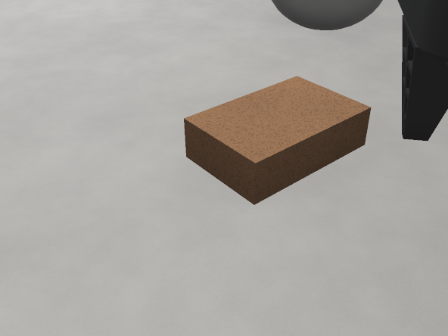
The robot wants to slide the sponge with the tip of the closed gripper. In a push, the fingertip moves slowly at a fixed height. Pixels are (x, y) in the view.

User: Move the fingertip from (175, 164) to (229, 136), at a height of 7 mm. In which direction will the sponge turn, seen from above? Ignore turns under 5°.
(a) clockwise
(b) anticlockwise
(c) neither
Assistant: a

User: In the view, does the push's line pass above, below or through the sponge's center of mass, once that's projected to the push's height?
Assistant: Above it

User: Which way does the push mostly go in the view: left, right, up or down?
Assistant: right
